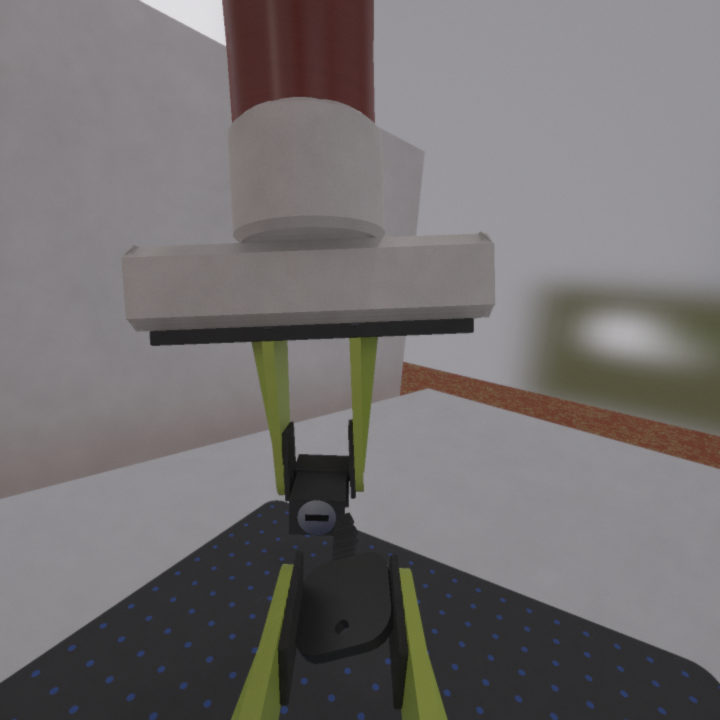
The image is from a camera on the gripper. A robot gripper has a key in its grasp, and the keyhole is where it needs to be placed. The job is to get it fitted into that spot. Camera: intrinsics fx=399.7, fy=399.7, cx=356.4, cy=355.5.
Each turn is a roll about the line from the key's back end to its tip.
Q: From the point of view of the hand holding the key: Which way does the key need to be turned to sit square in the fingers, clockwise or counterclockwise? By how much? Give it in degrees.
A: Clockwise, 22°

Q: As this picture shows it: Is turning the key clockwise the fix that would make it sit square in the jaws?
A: Yes

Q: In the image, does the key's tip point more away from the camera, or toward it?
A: Away

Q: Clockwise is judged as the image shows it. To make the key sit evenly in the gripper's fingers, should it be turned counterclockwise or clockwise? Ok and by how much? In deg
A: Clockwise, 22°

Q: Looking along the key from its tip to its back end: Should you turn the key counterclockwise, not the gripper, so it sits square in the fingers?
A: Yes
